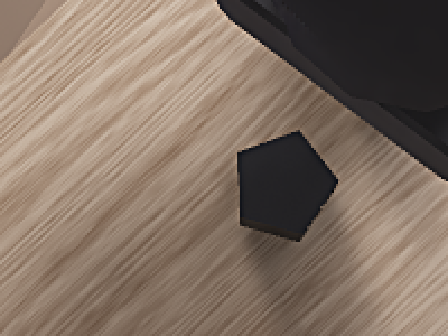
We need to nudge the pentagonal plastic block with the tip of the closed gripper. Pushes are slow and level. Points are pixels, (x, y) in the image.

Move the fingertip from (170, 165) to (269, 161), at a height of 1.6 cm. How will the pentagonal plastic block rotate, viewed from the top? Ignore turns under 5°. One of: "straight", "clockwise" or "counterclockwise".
clockwise
